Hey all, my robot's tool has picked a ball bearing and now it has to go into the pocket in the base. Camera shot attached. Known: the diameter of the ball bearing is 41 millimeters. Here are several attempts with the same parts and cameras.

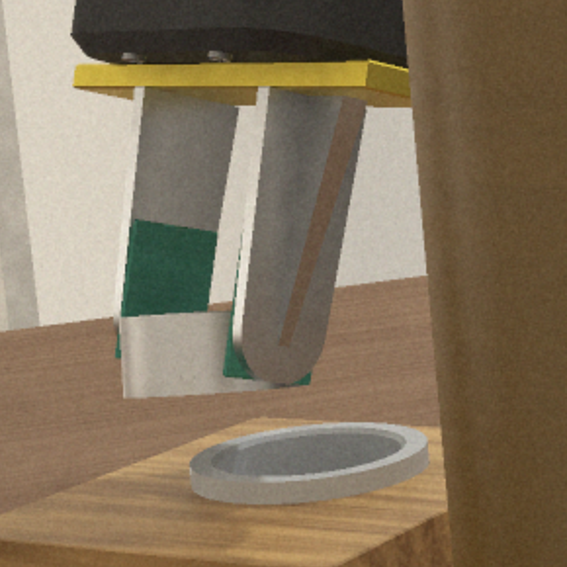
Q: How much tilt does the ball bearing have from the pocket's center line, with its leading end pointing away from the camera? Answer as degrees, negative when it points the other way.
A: -10
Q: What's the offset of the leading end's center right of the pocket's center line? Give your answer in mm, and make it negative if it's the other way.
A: -19.0
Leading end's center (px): (217, 391)

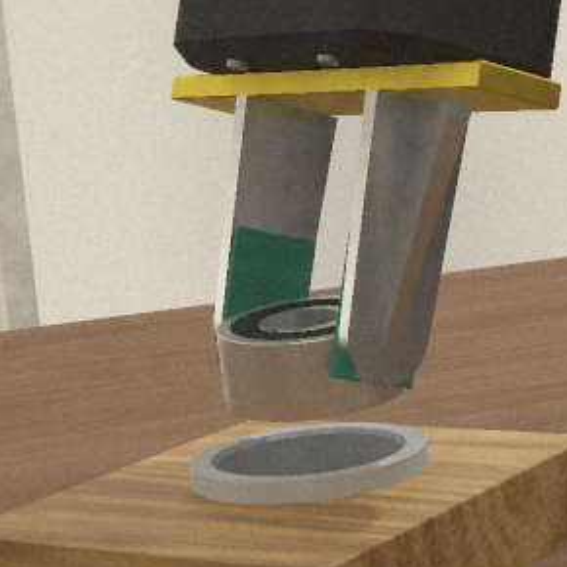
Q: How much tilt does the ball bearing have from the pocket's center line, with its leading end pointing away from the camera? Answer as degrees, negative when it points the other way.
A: 4
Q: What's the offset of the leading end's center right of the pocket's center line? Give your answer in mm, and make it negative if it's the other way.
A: 3.1
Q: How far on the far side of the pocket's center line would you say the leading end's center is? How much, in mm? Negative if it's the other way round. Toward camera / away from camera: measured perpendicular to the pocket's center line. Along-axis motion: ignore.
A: 2.5
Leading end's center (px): (317, 393)
